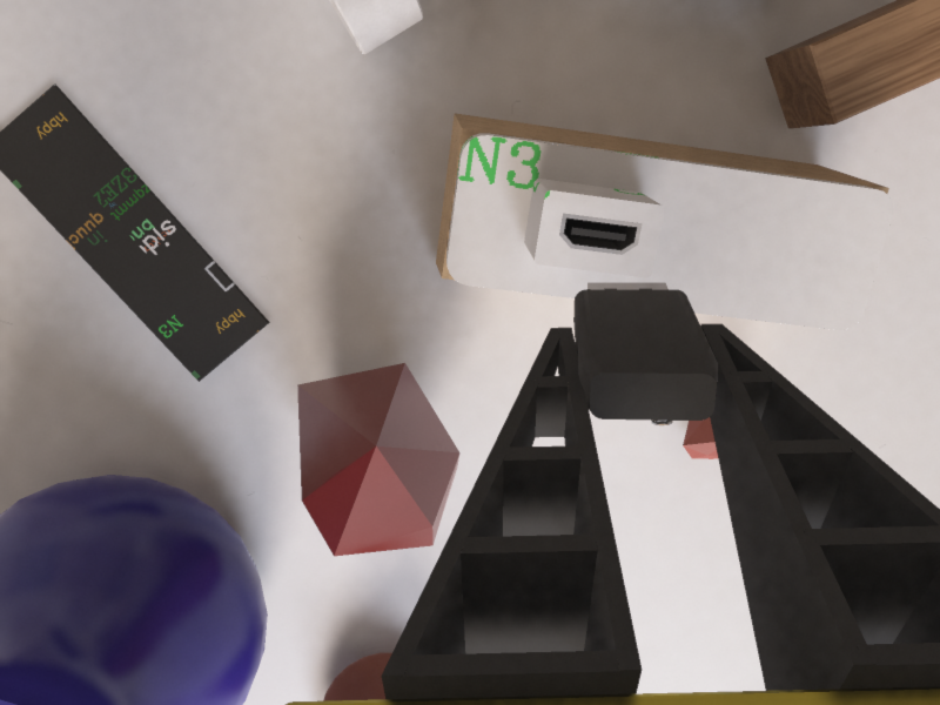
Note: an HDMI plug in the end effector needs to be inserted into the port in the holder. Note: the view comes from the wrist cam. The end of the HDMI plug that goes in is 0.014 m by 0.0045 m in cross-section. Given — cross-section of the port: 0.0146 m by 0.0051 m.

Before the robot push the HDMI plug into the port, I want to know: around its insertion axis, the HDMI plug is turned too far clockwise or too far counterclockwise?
Too far counterclockwise
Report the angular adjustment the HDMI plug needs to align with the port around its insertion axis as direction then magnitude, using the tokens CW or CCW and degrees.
CW 9.4
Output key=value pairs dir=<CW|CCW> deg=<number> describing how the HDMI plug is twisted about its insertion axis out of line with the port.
dir=CCW deg=9.4
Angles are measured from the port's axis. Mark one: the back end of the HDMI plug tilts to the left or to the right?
left
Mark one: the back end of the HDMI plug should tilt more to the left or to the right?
right
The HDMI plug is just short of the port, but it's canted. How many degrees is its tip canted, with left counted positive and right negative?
-8.3°
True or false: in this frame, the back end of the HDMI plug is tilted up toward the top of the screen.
False
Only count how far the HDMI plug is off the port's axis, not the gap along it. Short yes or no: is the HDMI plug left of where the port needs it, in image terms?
No
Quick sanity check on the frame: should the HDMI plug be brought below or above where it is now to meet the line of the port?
Above
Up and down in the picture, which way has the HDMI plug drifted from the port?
Down
